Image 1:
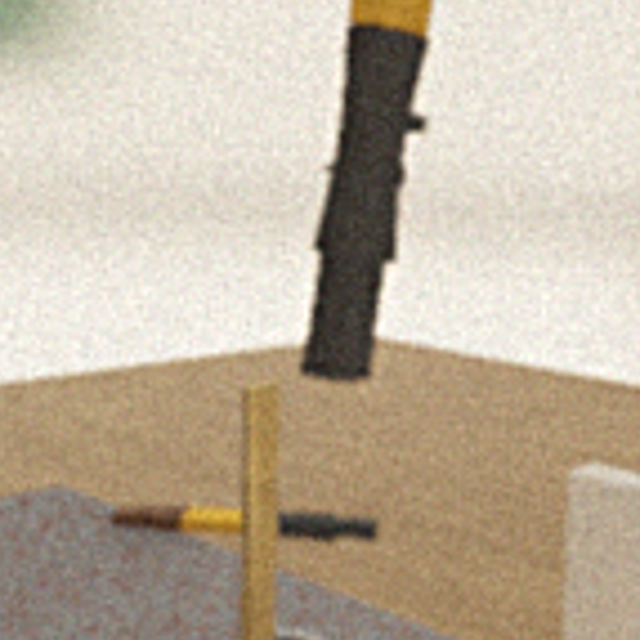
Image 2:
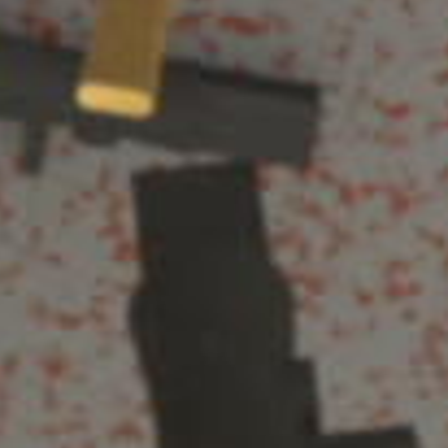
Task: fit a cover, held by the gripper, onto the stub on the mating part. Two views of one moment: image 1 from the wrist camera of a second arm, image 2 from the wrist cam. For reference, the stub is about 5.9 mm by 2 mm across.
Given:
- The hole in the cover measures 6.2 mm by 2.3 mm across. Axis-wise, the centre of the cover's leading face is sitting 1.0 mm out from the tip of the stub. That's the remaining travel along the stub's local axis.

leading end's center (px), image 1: x=335, y=378
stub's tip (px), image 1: x=262, y=385
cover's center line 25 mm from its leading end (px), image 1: x=362, y=197
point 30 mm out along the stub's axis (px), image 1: x=267, y=164
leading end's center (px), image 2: x=195, y=194
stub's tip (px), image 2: x=115, y=100
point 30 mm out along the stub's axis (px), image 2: x=75, y=295
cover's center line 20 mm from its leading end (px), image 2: x=215, y=338
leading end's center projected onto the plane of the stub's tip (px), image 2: x=196, y=189
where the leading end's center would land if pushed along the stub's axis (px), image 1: x=334, y=385
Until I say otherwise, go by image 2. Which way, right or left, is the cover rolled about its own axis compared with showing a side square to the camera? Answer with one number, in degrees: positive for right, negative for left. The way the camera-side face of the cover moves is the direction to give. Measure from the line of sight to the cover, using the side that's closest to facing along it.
2
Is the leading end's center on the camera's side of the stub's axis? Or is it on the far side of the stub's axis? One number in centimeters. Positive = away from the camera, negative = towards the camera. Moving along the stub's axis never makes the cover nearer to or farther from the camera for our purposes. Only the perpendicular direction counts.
0.63
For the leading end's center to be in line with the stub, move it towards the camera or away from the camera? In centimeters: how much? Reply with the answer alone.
0.63 cm towards
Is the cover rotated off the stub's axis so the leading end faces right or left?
left
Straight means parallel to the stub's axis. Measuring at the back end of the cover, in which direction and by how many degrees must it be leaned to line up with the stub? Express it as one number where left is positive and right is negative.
+8°
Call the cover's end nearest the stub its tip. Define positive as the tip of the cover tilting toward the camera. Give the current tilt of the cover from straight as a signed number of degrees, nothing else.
2
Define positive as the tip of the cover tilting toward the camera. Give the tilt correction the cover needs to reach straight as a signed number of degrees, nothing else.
-2
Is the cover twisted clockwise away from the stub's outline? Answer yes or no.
No
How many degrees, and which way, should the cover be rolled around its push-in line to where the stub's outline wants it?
13° clockwise.
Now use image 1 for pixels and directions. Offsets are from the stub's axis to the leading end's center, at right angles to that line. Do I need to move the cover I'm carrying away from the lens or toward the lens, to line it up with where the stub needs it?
I need to move it toward the lens.
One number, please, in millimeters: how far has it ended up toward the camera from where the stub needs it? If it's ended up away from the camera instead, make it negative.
-0.8 mm
